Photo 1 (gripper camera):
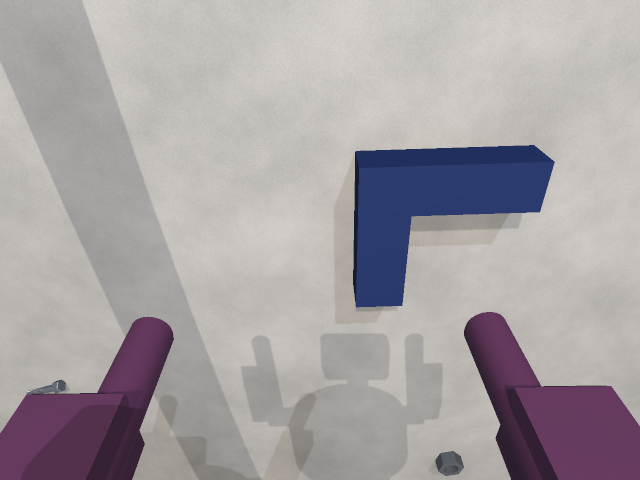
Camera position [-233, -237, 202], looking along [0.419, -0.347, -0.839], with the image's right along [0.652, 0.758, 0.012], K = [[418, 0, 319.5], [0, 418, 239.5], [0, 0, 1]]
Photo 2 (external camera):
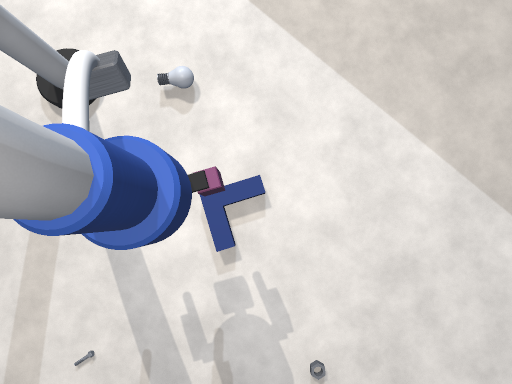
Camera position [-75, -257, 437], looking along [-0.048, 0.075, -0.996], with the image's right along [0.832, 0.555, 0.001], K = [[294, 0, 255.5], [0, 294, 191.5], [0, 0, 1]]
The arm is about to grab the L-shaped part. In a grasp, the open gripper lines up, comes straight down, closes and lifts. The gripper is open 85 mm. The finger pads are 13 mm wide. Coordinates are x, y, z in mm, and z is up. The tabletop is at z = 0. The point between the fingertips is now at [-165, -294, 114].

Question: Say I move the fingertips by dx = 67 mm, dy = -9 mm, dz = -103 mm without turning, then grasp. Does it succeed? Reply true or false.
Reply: true

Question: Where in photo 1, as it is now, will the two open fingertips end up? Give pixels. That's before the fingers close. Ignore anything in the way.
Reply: [307, 272] and [455, 270]

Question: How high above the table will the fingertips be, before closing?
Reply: 11 mm

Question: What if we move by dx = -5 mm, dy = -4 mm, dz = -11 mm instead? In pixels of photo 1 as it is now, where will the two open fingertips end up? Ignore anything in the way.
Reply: [162, 302] and [433, 298]

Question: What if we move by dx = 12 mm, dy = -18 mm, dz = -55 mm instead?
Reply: [206, 273] and [403, 270]

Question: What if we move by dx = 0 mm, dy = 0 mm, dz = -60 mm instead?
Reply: [214, 225] and [420, 223]
